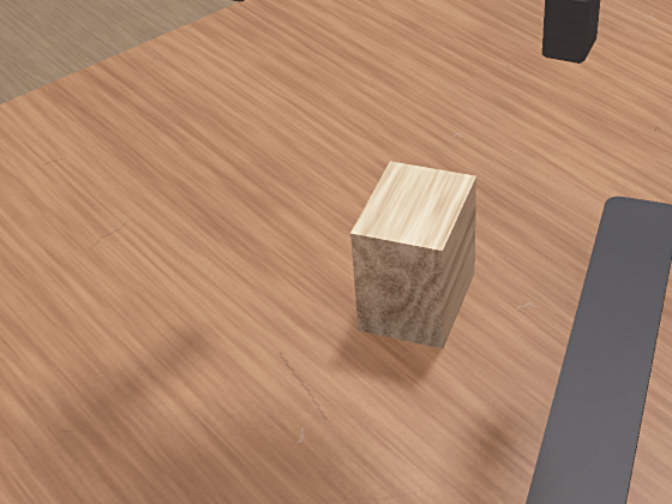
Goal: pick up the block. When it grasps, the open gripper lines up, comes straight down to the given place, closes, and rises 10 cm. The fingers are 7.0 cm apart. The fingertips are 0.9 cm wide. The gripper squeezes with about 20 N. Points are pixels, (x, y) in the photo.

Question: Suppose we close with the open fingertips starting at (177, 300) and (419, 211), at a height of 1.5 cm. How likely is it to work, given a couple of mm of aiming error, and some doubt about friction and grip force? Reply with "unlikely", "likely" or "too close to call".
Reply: unlikely
